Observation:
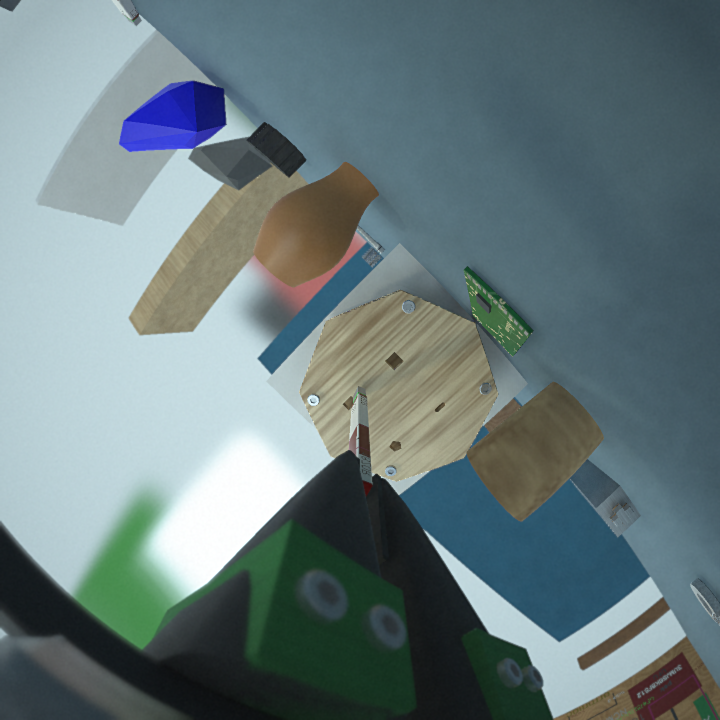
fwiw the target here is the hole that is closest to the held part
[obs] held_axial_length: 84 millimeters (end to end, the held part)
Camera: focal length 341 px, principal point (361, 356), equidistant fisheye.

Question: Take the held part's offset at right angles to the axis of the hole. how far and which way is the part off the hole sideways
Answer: 2.9 mm right
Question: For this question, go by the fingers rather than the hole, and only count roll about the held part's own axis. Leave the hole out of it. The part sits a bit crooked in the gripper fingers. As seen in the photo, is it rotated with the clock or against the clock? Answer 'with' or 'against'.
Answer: against
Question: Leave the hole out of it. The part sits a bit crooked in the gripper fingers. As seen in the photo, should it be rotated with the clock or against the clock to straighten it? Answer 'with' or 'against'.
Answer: with
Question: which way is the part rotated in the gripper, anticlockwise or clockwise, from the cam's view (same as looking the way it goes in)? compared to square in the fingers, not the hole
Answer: anticlockwise
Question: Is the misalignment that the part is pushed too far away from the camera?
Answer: No
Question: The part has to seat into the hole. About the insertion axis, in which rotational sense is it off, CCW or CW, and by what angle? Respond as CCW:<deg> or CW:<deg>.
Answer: CCW:19.8
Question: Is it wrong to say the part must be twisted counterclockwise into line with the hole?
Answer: Yes
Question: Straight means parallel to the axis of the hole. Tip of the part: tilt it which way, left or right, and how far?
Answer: 4.6° to the right
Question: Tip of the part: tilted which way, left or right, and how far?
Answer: 4.6° to the left
